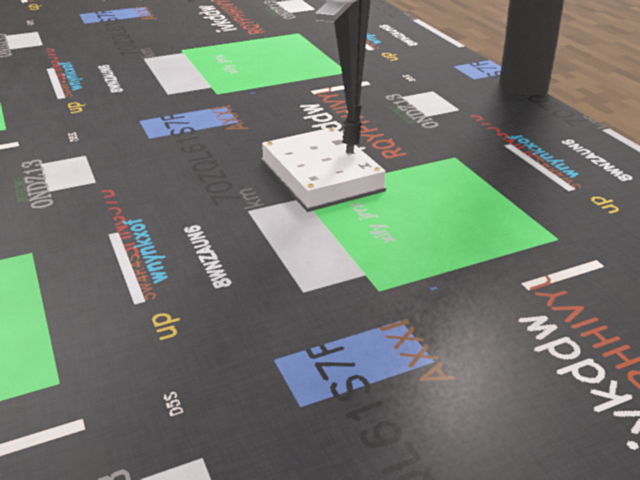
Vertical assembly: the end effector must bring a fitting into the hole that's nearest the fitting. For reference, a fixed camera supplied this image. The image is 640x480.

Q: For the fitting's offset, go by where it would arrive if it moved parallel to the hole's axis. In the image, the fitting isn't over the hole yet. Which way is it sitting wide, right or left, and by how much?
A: Left, 1.7 mm

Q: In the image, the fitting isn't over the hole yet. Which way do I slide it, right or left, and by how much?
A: Right, 1.7 mm

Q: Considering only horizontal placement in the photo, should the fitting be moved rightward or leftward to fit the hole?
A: It should be moved rightward.

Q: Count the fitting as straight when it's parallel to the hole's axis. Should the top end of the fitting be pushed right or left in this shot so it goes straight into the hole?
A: Left.
